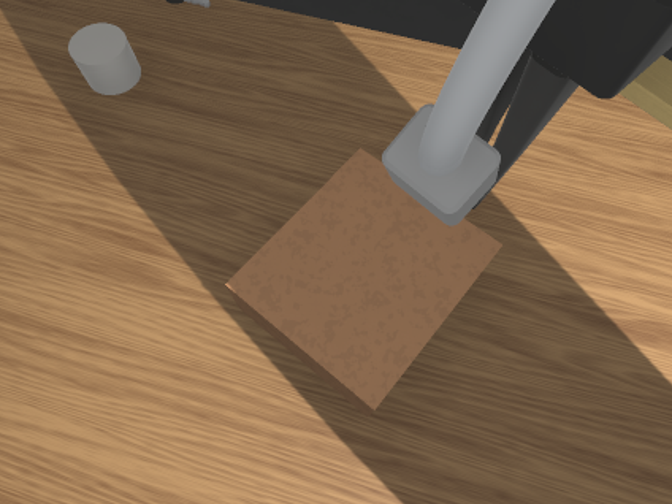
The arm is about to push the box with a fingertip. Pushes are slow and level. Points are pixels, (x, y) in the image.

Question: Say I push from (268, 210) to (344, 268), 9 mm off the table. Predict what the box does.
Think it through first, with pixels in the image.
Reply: In the image, it goes mostly right.
The center of mass is at (363, 278). Projected to the push's height, it's at (362, 284).
The push's line passes through the center of mass.
Pushing right, through the center of mass, slides it with almost no turn.
Answer: It slides along with almost no turn.
